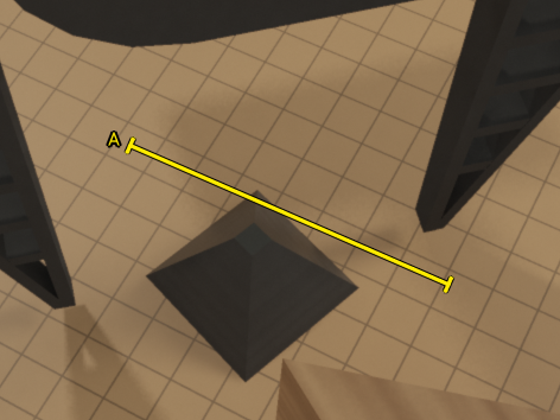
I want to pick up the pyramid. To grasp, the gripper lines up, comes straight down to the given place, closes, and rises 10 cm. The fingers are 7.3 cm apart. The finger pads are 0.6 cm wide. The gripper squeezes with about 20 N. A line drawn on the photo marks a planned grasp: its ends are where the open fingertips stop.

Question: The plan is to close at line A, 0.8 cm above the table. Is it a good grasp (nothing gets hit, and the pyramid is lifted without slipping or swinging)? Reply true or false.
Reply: false
